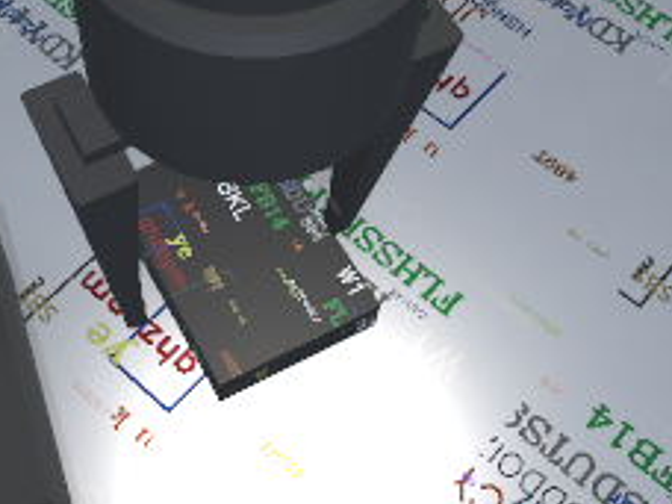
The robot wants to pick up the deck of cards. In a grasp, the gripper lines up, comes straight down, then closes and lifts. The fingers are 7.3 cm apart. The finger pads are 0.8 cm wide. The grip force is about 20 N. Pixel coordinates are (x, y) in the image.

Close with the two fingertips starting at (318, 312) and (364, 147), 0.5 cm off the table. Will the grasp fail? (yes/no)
yes
